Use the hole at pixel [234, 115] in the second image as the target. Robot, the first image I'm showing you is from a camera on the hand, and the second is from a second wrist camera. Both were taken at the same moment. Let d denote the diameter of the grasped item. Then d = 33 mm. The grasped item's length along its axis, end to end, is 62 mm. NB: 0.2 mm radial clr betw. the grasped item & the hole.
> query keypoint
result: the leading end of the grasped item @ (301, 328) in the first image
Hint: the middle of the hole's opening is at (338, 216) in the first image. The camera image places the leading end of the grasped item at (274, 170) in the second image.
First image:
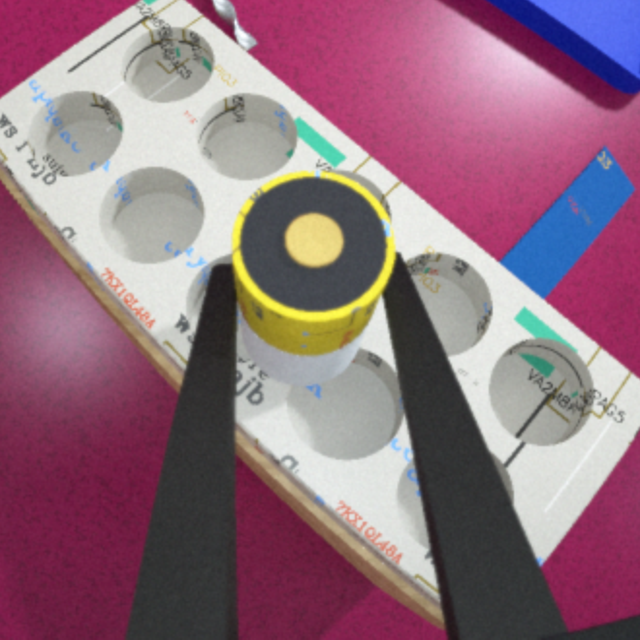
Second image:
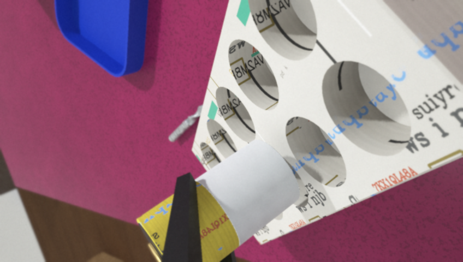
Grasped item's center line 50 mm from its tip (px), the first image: (310, 262)
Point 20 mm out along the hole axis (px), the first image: (344, 186)
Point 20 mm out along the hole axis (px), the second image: (203, 135)
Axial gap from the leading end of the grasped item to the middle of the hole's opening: 9.1 mm
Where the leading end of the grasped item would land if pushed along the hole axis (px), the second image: (289, 159)
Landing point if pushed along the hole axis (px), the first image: (300, 337)
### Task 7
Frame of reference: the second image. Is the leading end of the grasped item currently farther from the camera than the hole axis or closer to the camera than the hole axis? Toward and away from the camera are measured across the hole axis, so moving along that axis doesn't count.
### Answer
Closer
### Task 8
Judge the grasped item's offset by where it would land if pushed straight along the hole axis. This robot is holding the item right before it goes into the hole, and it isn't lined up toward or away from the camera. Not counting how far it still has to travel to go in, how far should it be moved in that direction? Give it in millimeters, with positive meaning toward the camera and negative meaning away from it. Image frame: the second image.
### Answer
-24.2 mm
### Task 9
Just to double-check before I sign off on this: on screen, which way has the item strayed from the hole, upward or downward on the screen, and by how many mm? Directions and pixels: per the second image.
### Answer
Downward, 32.7 mm
